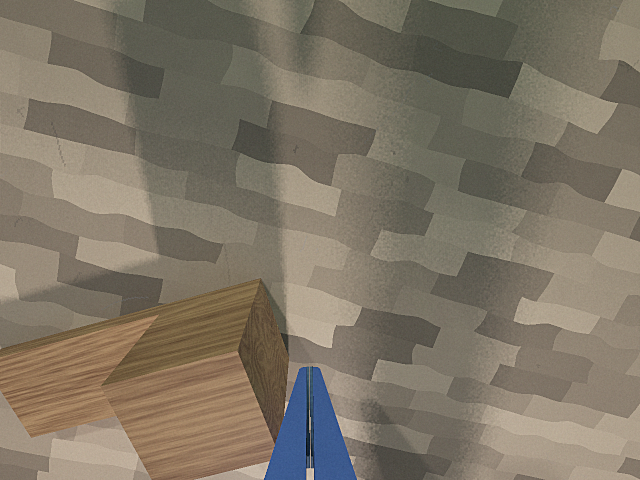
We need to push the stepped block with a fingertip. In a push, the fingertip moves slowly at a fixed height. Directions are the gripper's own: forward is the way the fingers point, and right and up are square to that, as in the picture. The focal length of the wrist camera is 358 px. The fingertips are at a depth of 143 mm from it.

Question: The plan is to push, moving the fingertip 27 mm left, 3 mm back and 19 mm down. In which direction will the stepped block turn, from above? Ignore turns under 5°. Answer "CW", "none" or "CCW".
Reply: CW

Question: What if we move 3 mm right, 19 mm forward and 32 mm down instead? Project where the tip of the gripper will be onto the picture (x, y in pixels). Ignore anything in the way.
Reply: (316, 391)

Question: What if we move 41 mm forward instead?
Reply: (309, 310)

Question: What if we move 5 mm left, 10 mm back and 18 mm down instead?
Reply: (297, 426)

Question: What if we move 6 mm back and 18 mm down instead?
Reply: (309, 415)
